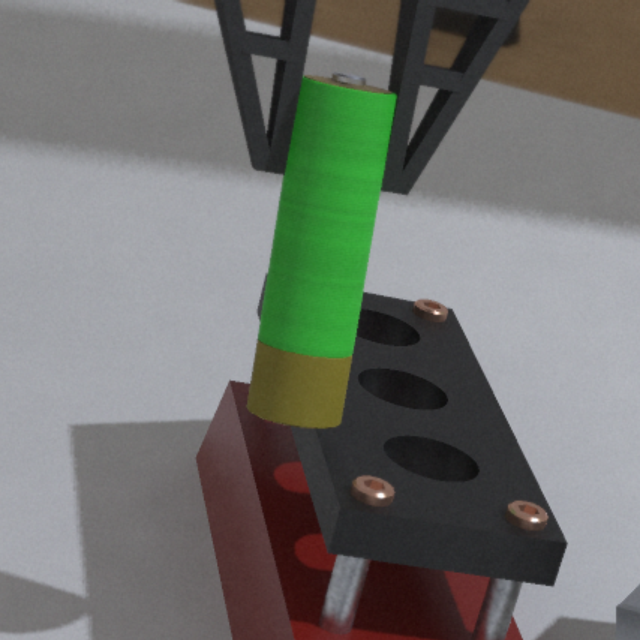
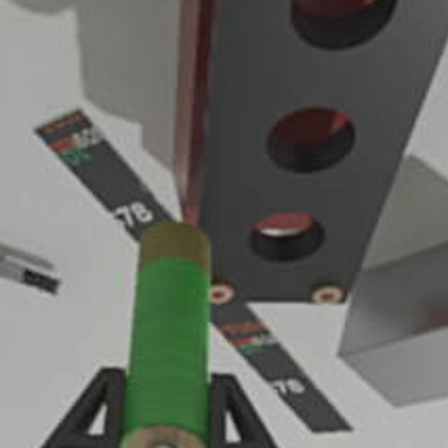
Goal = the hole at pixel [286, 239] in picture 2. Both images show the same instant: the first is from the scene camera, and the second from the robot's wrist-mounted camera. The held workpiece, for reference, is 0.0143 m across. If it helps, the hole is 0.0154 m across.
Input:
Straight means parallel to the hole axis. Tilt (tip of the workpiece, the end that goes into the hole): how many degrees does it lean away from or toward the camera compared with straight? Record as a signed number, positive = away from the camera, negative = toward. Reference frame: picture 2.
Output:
12°
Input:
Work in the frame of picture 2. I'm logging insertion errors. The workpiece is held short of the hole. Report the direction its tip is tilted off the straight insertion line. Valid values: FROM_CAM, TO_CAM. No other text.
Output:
FROM_CAM
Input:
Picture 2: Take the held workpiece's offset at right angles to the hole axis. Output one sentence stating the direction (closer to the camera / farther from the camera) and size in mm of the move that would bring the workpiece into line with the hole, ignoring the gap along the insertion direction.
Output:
Move it 3 mm farther from the camera.
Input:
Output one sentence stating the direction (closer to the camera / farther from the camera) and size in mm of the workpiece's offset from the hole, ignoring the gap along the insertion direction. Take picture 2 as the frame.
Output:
The workpiece is 3 mm closer to the camera.
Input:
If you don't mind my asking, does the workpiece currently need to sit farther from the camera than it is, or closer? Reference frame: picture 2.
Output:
farther
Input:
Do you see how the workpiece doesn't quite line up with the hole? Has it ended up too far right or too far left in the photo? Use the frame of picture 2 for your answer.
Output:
It's ended up too far left.
